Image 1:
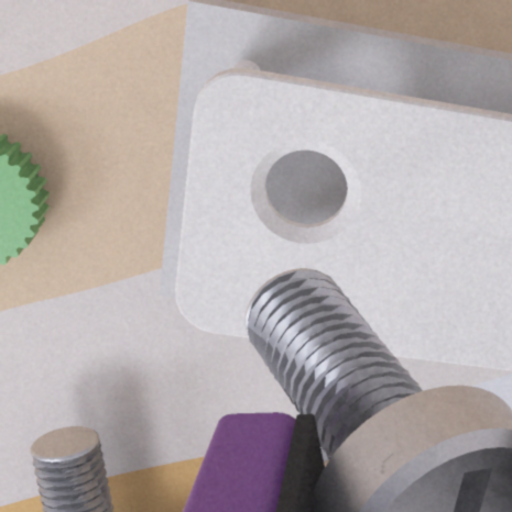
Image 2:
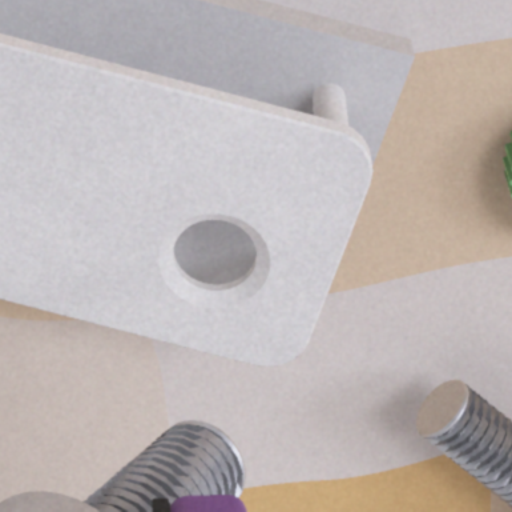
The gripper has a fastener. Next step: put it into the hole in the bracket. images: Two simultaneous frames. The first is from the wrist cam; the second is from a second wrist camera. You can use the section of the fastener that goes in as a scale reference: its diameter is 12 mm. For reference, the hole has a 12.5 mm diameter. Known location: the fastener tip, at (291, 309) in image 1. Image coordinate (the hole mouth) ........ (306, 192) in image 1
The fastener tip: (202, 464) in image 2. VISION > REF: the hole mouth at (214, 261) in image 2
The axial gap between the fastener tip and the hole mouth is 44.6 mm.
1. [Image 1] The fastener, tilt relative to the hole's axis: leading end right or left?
left
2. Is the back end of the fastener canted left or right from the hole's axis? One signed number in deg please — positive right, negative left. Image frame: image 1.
25.4
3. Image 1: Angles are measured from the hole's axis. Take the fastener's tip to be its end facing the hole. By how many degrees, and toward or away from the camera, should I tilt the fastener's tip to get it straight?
7.4 degrees, away from the camera.
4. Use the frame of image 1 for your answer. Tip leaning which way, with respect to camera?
Toward the camera.
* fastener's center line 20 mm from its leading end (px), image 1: (364, 408)
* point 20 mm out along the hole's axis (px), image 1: (300, 238)
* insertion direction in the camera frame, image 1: [-0.14, -0.39, 0.91]
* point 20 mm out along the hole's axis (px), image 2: (209, 341)
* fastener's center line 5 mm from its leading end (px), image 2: (184, 481)
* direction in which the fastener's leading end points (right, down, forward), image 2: [0.50, -0.22, 0.84]
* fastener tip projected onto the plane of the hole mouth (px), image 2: (214, 262)
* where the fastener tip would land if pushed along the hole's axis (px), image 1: (305, 191)
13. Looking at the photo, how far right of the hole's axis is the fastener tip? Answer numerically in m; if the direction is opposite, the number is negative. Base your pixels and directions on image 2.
0.0000
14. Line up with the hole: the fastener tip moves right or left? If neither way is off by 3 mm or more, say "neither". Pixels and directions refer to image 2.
neither
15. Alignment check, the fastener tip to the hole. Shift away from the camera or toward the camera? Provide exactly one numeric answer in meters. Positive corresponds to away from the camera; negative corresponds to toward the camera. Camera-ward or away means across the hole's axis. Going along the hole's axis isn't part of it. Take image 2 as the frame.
-0.0002
